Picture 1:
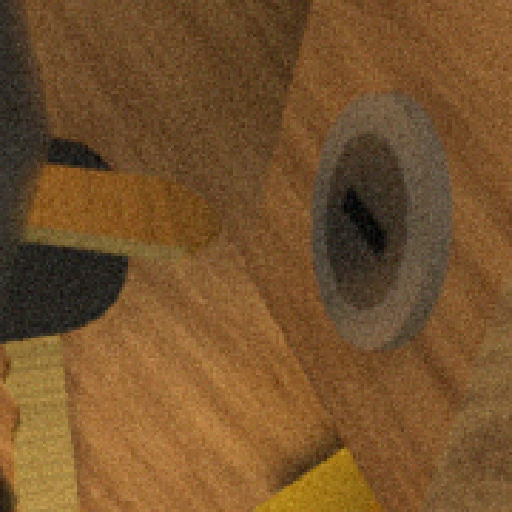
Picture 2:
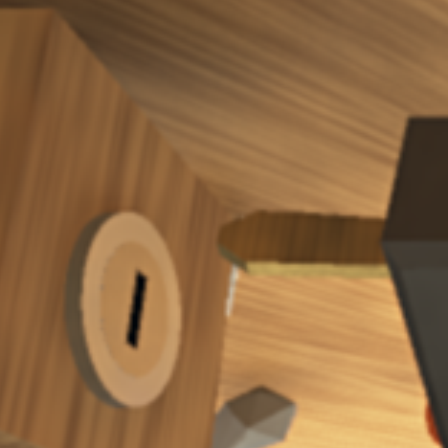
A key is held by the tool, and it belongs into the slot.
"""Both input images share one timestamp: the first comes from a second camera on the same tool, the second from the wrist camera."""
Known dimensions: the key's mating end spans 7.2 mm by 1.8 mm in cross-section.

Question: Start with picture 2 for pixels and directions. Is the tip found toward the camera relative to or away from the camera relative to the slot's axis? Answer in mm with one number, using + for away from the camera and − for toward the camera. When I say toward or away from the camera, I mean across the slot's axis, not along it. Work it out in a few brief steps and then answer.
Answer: Picture 2: tip at (220, 240), slot at (136, 309)
Picture 1: tip at (214, 226), slot at (364, 221)
Let g be the gap along the axis, d the offset away from picture 2's camera, and s the offset downward in picture 2
s ≈ -6.4 mm
In picture 2 it looks 7.3 mm out along the axis: 0.9 g + 0.44 d + 0.01 s = 7.3
In picture 1 it looks 0.5 mm across the axis (down is positive): -0.99 d + 0.12 s = 0.5
Solving: g = 8.8 mm, d = -1.3 mm
Final answer: -1.3
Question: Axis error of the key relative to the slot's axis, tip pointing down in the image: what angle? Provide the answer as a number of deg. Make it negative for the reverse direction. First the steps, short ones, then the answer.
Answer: Tip at (220, 240)
10 mm back along its center line: (330, 243)
If it were straight, that would be at (326, 237)
The difference has a component of 5.8 px down in the image
At about 10.35 px/mm, that's 5.8 / 10.35 = 0.6 mm
Its rear end leans asin(0.6 / 10) = 3° that way, so its tip points up in the image
Final answer: -3
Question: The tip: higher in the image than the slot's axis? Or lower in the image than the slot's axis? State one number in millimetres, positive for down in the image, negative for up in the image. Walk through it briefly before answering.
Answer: Tip at (220, 240), slot at (136, 309)
Gap along the axis ≈ 8.8 mm
Pushed straight in, it lands at (125, 243)
Its miss has a component of 66.7 px up in the image
Scale that way ≈ 10.44 px/mm
Offset = 66.7 / 10.44 = 6.4 mm
Final answer: -6.4
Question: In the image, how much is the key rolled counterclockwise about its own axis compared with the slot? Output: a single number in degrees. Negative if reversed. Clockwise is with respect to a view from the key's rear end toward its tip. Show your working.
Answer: Across its tip, its midline runs from (218, 248) to (222, 232)
Matched to the slot, that would run from (219, 250) to (221, 230)
So it's rolled about 19° clockwise
Final answer: -19
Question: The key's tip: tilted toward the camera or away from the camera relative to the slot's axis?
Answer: Toward
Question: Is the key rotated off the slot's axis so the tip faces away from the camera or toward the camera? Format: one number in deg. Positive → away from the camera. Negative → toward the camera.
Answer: -8
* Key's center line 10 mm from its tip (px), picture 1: (92, 207)
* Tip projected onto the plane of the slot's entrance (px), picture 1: (326, 227)
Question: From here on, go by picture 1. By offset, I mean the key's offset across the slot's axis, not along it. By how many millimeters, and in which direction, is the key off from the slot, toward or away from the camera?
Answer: 6.5 mm away from the camera
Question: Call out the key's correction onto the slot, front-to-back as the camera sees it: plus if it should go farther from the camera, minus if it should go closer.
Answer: -6.5 mm
